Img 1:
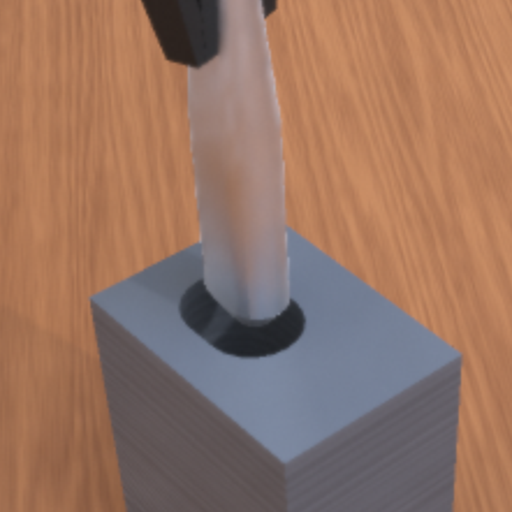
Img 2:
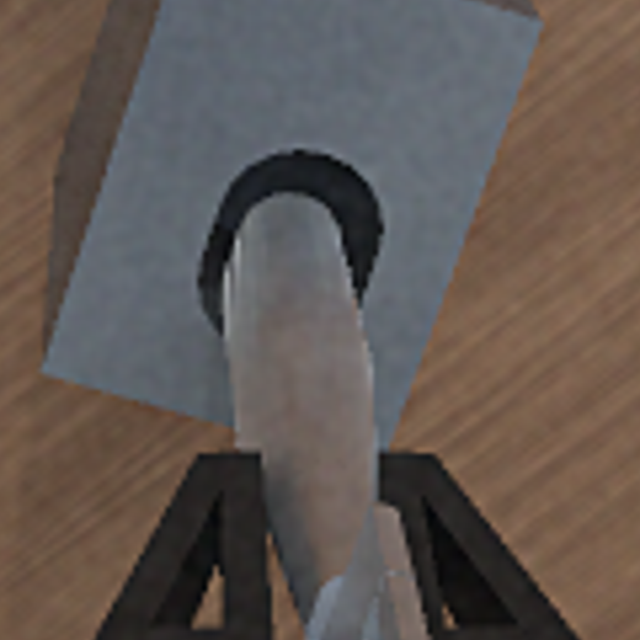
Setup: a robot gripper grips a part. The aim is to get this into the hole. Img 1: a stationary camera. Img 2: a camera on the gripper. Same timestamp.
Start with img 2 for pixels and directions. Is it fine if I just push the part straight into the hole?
Yes. It's lined up and straight, so slide it straight in.
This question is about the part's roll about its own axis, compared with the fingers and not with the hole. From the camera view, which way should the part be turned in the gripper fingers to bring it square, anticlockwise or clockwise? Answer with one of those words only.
anticlockwise
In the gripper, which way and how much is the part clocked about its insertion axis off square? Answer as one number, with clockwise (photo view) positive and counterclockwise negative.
18°
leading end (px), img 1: (248, 309)
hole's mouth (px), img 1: (242, 313)
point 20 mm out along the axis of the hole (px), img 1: (234, 213)
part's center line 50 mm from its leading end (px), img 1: (227, 32)
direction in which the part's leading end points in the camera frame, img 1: [-0.04, 0.67, 0.74]
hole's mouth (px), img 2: (290, 255)
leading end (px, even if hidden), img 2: (277, 252)
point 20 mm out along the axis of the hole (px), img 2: (304, 333)
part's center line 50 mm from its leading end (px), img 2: (316, 472)
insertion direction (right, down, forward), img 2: [-0.02, -0.23, 0.97]
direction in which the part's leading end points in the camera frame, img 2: [-0.03, -0.23, 0.97]
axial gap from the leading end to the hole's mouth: 0.0002 m
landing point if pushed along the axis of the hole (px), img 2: (277, 251)
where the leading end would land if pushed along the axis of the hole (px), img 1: (248, 310)
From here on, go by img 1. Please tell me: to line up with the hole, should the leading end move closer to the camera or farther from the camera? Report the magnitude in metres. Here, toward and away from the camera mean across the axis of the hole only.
closer, 0.0008 m
